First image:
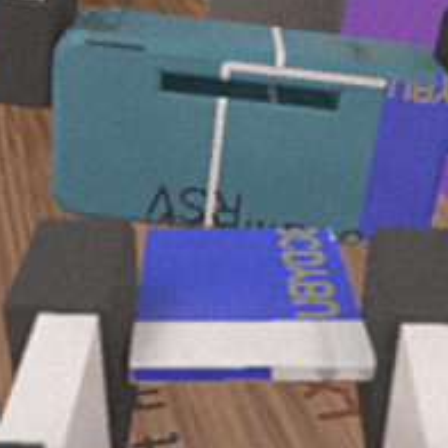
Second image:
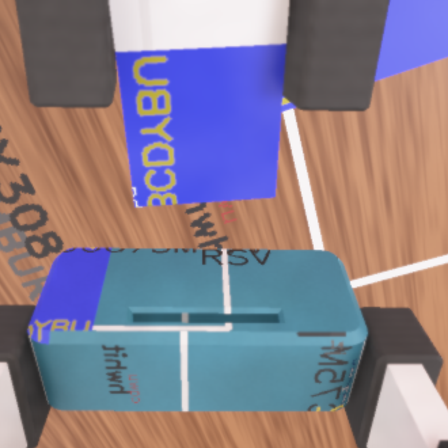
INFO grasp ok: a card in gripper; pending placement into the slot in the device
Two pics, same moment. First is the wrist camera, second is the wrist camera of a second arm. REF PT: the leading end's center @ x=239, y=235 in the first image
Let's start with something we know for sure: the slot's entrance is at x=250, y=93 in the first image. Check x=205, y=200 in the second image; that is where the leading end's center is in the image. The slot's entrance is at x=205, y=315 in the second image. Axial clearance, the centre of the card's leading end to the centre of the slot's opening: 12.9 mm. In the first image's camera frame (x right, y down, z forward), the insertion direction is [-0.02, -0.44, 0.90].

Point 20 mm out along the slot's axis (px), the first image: x=253, y=141
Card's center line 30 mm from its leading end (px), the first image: x=252, y=362
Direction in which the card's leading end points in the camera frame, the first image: [-0.05, -0.44, 0.90]
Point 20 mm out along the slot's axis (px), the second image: x=207, y=205
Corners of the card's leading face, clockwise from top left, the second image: x=134, y=201, x=272, y=192, x=275, y=198, x=134, y=207
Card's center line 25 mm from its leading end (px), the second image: x=200, y=37
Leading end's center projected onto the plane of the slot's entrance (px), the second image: x=204, y=262
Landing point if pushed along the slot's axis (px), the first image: x=238, y=197

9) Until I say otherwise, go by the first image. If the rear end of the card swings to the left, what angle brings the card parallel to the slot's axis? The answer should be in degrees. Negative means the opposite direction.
2

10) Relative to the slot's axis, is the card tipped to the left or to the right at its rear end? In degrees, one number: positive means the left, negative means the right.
-2

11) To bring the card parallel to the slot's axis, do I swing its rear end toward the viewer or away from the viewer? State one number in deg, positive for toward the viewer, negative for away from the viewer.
0

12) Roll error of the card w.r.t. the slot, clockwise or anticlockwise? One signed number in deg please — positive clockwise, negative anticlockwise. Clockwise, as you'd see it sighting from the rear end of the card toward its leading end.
-6

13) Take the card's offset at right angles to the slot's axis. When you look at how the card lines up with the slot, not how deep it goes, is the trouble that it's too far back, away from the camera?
Yes

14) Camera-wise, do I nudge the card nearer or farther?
nearer
